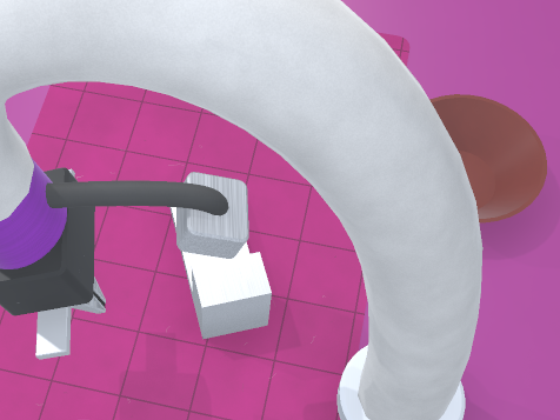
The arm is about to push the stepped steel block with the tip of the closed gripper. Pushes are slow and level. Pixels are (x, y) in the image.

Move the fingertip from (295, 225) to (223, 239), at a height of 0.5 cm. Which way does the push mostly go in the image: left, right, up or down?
left

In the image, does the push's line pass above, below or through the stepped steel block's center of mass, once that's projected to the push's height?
Above it

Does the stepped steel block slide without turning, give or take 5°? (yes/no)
no
